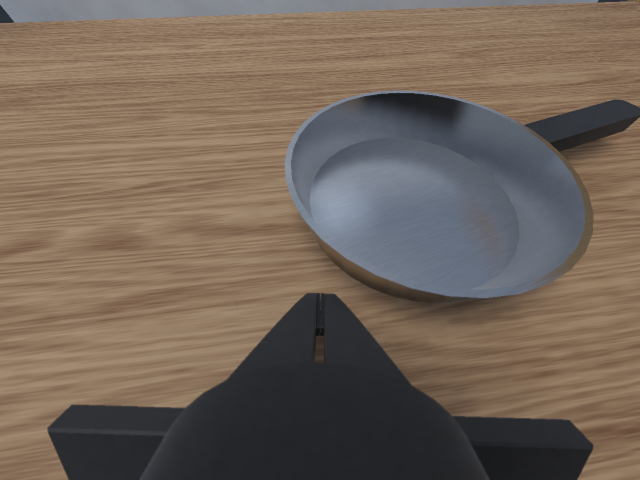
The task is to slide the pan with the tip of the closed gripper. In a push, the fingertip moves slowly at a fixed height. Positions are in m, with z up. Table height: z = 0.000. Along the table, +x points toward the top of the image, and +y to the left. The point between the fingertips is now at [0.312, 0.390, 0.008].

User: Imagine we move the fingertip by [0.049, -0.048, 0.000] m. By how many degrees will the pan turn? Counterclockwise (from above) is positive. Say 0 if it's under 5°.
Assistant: 0

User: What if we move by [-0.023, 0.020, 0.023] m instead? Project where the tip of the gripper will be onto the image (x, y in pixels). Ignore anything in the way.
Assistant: [269, 334]

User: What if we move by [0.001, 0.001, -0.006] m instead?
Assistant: [318, 299]
